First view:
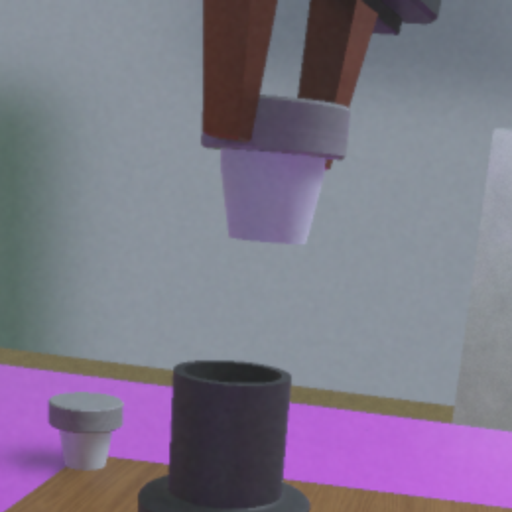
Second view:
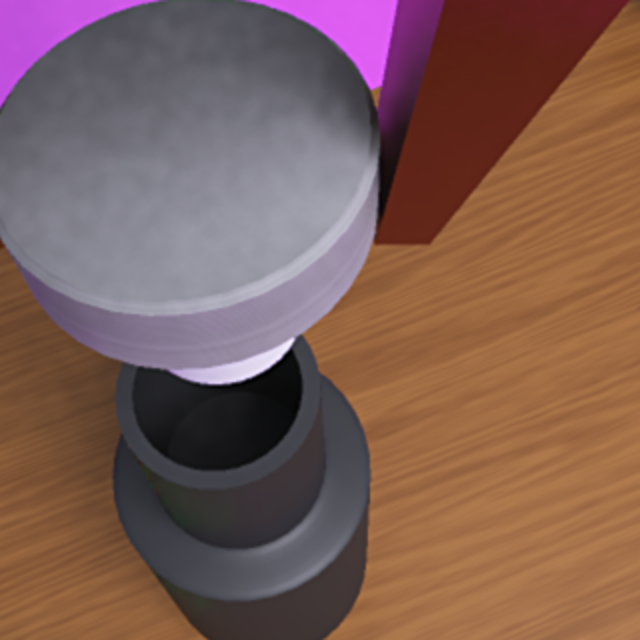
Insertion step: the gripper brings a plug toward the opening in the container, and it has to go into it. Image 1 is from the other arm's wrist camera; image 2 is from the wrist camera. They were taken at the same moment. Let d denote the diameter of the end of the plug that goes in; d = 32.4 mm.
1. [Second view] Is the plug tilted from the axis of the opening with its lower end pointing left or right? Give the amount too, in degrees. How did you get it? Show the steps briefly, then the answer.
Lower end at (220, 306)
30 mm back along its center line: (191, 190)
If it were straight, that would be at (191, 190)
The difference has a component of 0.0 px left
At about 8.17 px/mm, that's 0.0 / 8.17 = 0.0 mm
Its back end leans asin(0.0 / 30) = 0° that way
=> 0 degrees

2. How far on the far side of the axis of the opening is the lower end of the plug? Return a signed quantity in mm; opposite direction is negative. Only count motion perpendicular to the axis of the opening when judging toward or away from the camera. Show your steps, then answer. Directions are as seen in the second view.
The second view: lower end at (220, 306), opening at (216, 387)
The first view: lower end at (267, 239), opening at (232, 372)
Let g be the gap along the axis, d the offset away from the second view's camera, and s the offset to the right in the second view
s ≈ 4.1 mm
In the second view it looks 11.3 mm out along the axis: 0.42 g + 0.91 d - 0.02 s = 11.3
In the first view it looks 42.9 mm out along the axis: 0.98 g + 0.06 d + 0.19 s = 42.9
Solving: g = 43.4 mm, d = -7.5 mm
=> -7.5

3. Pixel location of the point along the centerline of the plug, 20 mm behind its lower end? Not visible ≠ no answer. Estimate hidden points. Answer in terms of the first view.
(272, 174)

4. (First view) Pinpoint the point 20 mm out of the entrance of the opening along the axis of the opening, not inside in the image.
(236, 312)

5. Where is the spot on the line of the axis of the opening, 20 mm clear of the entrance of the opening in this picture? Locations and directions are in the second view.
(203, 341)

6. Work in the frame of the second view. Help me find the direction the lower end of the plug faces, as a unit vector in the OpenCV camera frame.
[0.10, 0.53, 0.84]

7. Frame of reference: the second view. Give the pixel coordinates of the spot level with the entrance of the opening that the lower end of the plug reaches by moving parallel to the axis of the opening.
(247, 417)

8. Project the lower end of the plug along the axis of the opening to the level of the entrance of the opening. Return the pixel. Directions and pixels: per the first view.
(257, 373)
